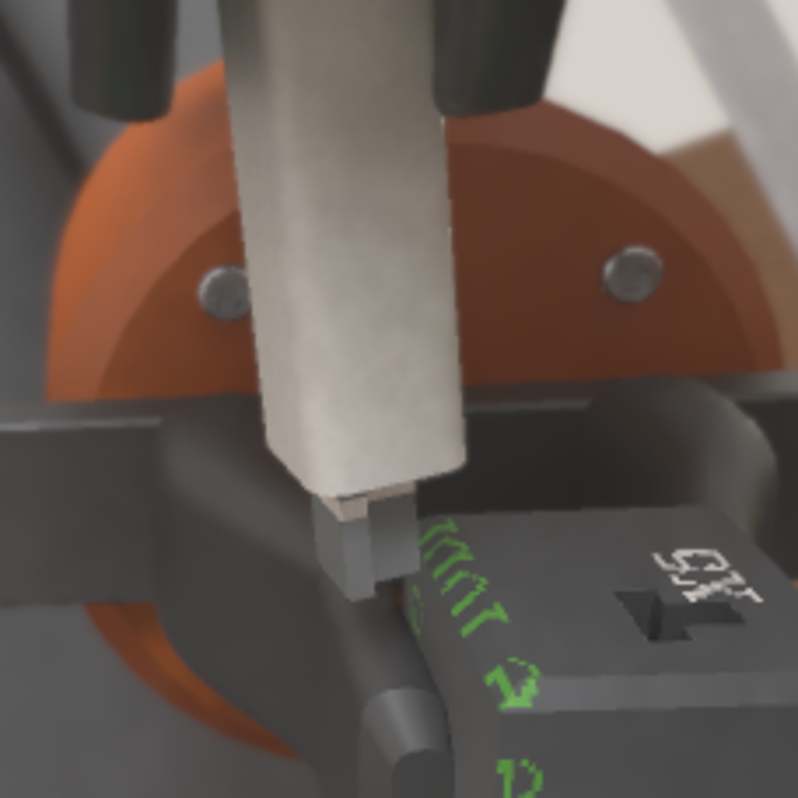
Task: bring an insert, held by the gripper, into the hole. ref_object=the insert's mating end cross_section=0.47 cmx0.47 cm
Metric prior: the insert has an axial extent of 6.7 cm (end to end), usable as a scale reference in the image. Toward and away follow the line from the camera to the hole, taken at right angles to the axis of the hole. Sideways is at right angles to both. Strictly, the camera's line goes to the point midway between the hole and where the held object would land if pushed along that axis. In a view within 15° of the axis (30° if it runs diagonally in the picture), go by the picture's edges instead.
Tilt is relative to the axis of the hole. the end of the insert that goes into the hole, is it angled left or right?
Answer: right
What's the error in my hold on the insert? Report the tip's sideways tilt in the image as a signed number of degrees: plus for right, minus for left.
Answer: 5.7°
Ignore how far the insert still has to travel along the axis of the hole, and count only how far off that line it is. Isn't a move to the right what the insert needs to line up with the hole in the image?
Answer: Yes
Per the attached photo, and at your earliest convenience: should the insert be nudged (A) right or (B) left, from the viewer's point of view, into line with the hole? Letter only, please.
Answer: A
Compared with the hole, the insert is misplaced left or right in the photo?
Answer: Left
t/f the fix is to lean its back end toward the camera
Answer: false
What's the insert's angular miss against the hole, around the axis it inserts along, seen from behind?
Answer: 11.6 degrees counterclockwise
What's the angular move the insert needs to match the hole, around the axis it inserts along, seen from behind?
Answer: 11.6 degrees clockwise
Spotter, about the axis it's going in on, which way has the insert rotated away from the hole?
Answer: Counterclockwise
